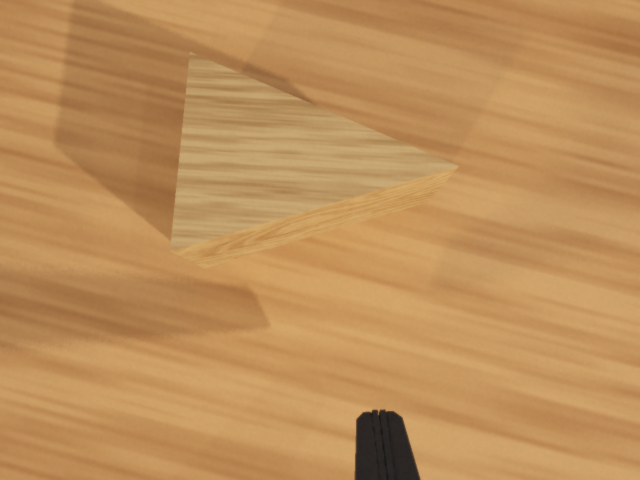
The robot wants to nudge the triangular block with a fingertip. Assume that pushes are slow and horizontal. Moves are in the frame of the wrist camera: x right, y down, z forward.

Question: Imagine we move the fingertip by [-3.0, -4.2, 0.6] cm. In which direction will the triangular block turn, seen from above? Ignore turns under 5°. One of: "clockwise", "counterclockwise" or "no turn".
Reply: clockwise

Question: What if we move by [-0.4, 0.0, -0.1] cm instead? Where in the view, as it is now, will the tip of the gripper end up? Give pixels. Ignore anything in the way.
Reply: [359, 423]
